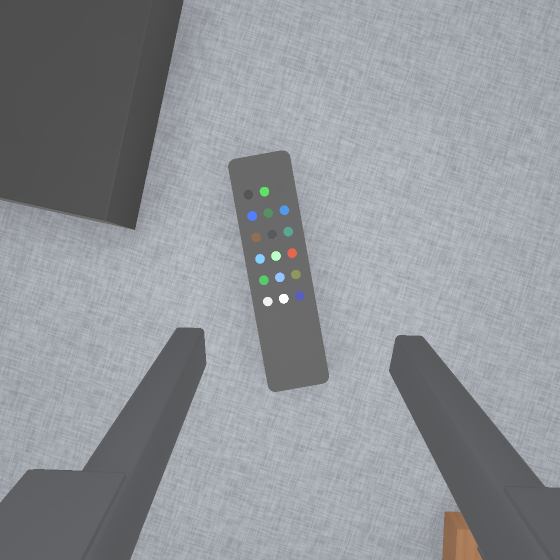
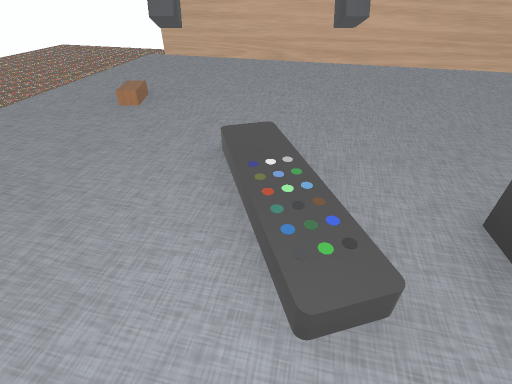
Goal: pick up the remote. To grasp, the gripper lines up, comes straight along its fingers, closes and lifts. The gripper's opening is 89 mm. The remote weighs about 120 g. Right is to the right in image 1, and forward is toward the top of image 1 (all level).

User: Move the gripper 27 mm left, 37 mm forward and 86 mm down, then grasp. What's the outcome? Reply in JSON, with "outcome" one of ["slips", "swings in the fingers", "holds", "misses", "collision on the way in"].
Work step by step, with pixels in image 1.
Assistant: Open fingertips: (198, 272) and (315, 276)
Their height above the table: 11 mm
Way in: clear.
The fingers overlap it by 12 mm from their tips.
Width at the pads: 48 mm
Once gripped, the pads press on it about 5° from head-on.
Weight: about 120 g
Center of mass: (278, 272)
The pads can hold that.
Answer: {"outcome": "holds"}

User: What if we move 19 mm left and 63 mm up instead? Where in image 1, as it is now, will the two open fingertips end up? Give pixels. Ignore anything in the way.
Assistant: (73, 406) and (409, 418)
